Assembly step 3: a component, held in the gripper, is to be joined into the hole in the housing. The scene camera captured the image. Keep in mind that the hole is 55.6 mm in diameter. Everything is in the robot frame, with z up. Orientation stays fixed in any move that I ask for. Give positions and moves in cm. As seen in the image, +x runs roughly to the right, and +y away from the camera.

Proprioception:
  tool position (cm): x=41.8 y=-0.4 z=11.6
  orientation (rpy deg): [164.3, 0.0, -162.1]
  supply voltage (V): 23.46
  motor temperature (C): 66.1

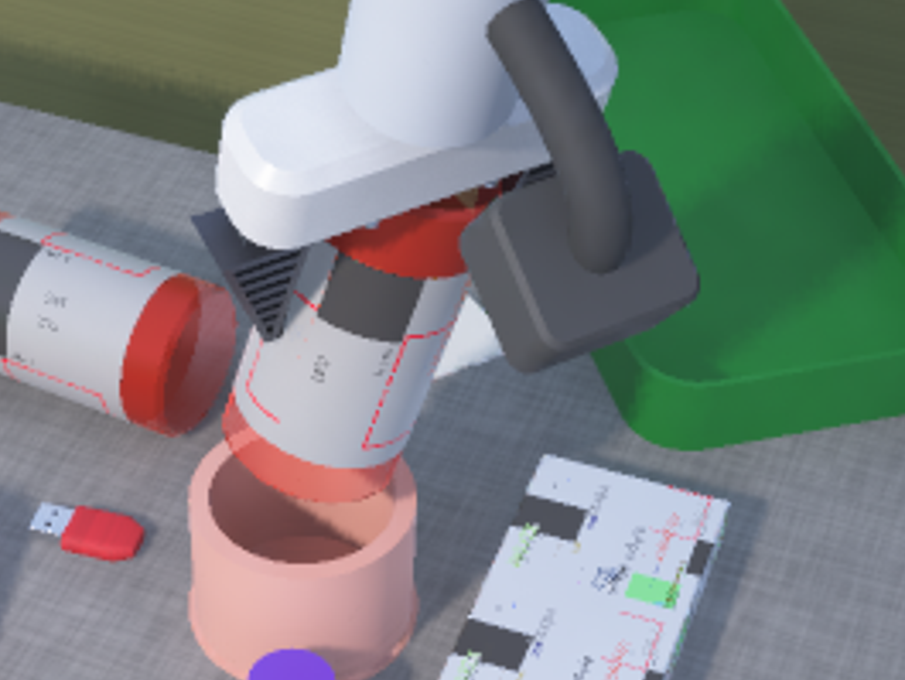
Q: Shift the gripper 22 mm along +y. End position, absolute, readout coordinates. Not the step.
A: x=41.8 y=1.8 z=11.6
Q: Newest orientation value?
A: [164.3, 0.0, -162.1]
